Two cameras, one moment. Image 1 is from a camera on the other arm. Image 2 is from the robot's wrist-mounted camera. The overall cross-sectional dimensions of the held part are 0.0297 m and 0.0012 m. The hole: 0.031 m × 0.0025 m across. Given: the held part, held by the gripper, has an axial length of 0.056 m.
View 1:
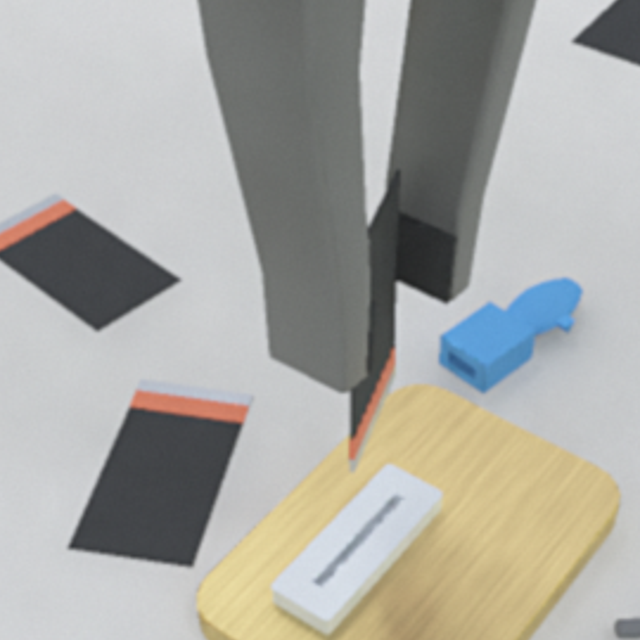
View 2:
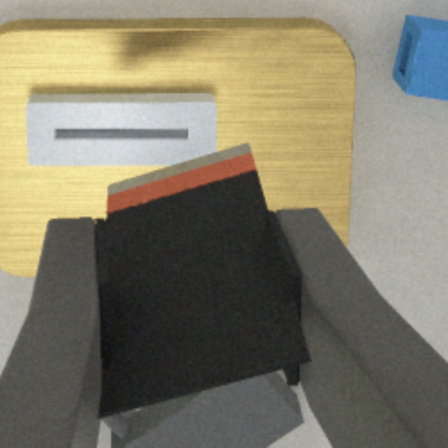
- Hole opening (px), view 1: (359, 538)
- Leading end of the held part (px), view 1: (372, 422)
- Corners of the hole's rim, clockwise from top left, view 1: (395, 492), (404, 497), (321, 586), (312, 581)
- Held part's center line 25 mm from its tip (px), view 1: (374, 338)
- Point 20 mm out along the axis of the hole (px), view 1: (359, 478)
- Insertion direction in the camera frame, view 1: [-0.04, 0.68, 0.73]
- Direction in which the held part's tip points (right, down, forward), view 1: [-0.04, 0.67, 0.74]
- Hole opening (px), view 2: (121, 134)
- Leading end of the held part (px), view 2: (178, 166)
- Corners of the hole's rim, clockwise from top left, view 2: (54, 129), (188, 129), (188, 139), (55, 139)
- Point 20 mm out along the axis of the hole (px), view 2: (120, 179)
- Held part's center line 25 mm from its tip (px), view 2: (186, 242)
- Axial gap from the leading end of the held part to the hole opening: 23.9 mm
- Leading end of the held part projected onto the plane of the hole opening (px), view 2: (172, 113)
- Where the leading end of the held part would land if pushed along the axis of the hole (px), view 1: (372, 494)

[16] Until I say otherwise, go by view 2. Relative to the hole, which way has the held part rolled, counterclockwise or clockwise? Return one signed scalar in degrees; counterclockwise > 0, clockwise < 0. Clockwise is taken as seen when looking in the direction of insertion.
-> 19

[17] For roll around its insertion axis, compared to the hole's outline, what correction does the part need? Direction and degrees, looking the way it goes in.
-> Clockwise 19°

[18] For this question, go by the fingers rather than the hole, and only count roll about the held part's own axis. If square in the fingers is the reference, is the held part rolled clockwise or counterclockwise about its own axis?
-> Counterclockwise

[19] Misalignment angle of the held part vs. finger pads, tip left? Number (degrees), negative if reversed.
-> -5

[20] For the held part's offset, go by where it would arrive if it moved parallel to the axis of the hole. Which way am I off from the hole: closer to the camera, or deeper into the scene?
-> Closer to the camera.

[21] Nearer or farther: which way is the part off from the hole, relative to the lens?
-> Nearer

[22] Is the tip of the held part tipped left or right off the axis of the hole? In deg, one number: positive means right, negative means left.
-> 1

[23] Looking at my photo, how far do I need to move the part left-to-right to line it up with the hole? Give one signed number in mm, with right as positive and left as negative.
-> -12.0 mm
